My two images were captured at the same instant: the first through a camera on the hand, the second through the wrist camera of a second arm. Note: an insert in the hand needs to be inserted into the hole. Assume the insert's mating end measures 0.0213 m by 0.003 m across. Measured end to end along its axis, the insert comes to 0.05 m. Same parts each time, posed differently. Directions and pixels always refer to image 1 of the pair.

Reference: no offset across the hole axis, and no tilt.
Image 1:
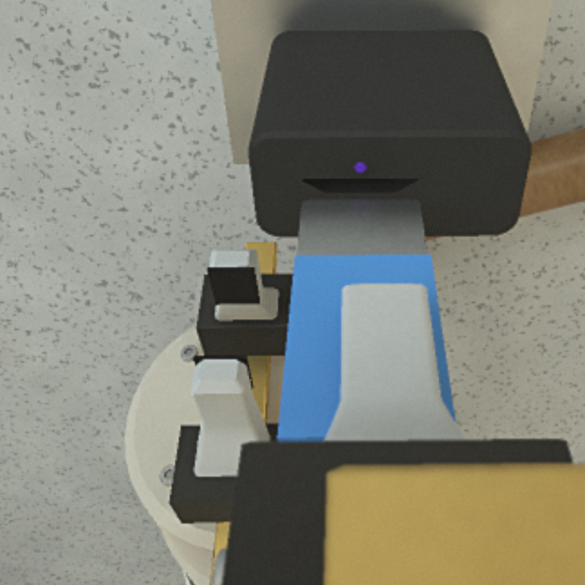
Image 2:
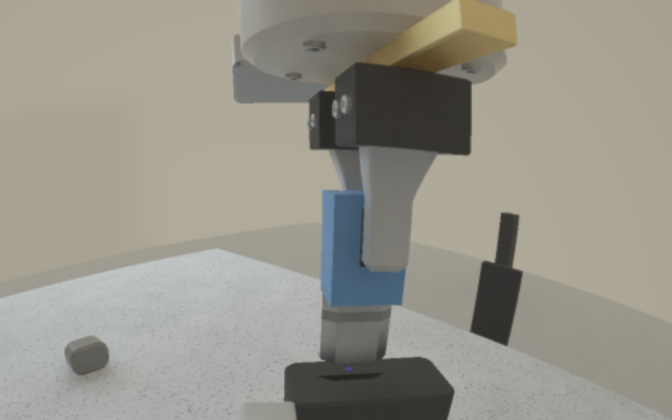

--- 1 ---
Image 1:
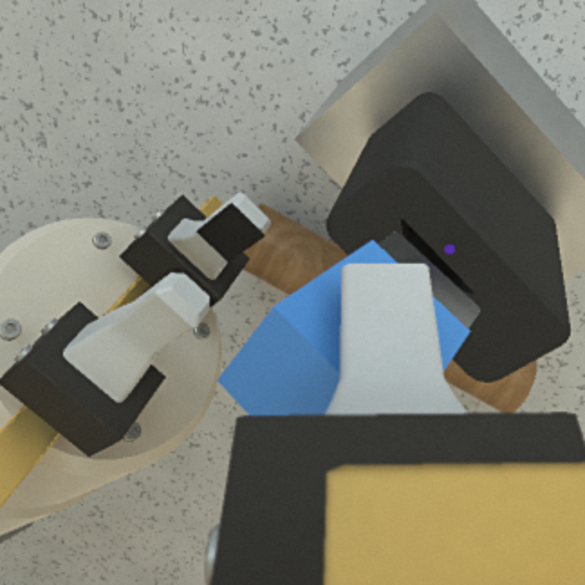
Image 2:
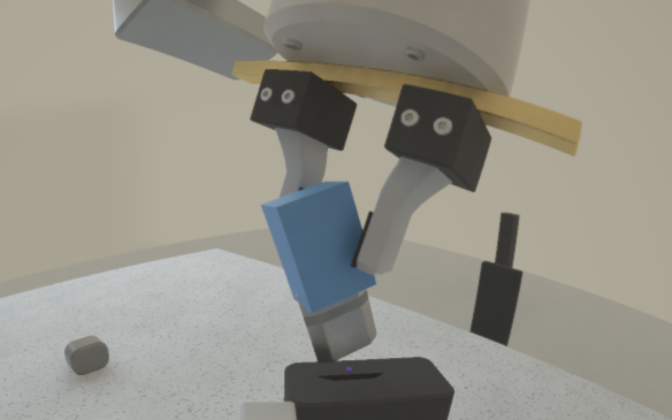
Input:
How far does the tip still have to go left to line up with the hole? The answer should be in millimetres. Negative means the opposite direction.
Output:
+0.7

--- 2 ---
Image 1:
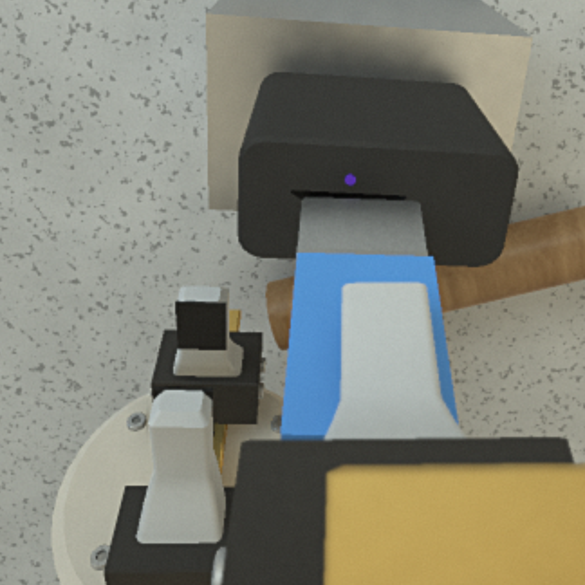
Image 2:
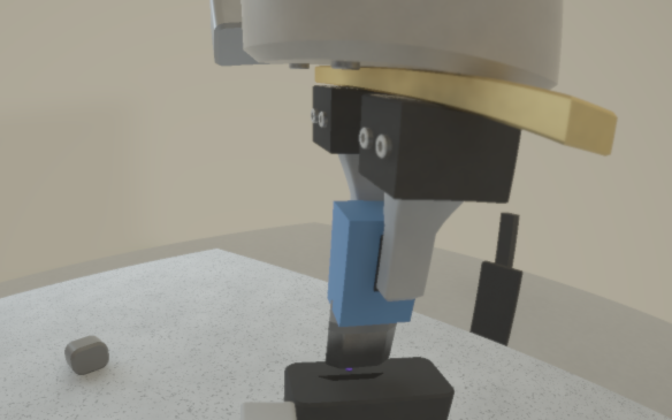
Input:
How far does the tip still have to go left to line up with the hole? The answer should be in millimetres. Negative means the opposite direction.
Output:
+2.2

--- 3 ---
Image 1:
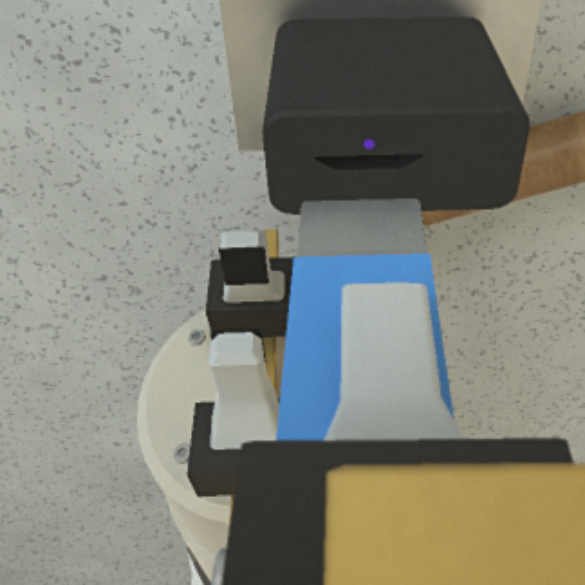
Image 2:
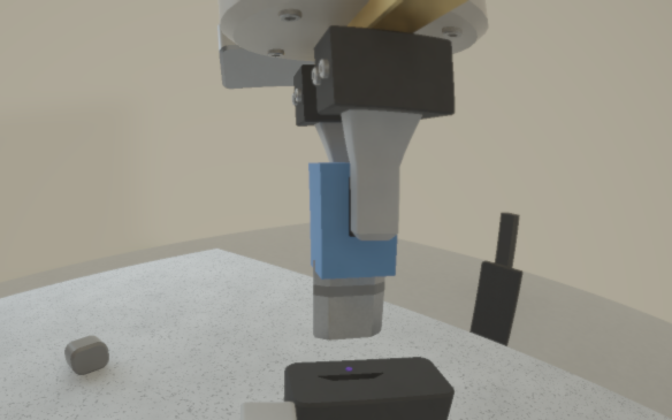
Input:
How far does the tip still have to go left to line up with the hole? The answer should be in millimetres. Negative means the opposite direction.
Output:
-2.2

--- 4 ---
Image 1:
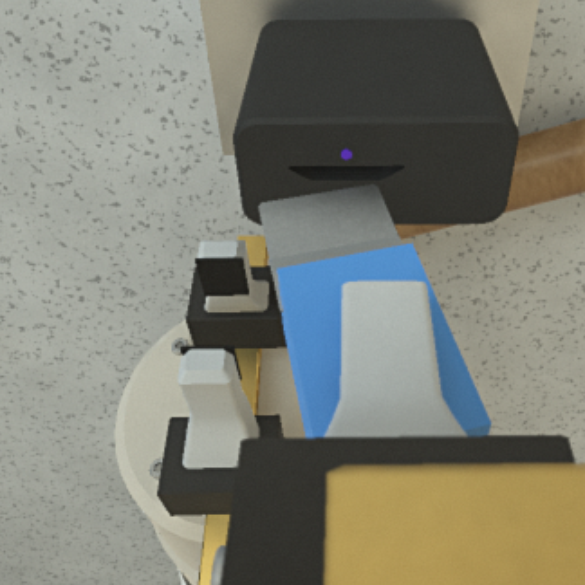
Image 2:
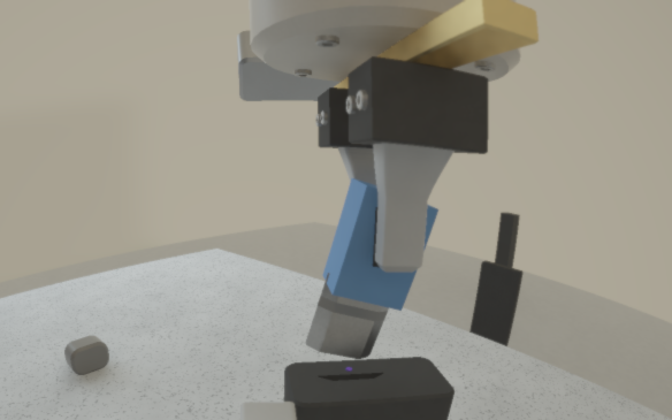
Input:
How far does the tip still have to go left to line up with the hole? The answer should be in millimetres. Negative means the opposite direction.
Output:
-5.0

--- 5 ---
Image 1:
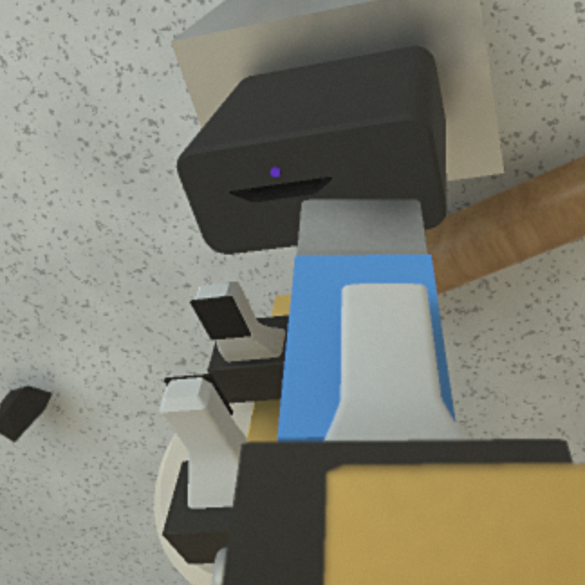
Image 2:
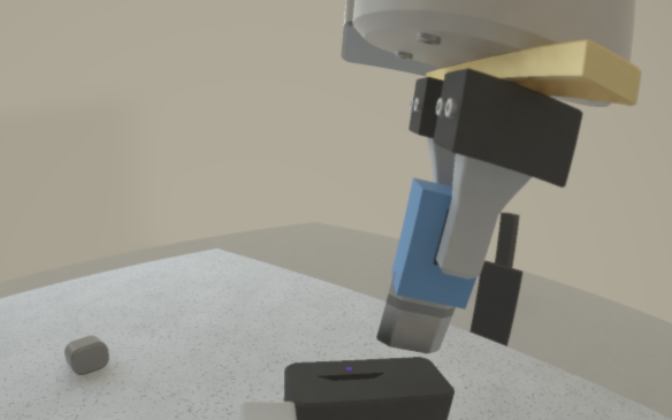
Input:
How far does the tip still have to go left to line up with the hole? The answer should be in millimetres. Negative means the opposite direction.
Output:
+15.1
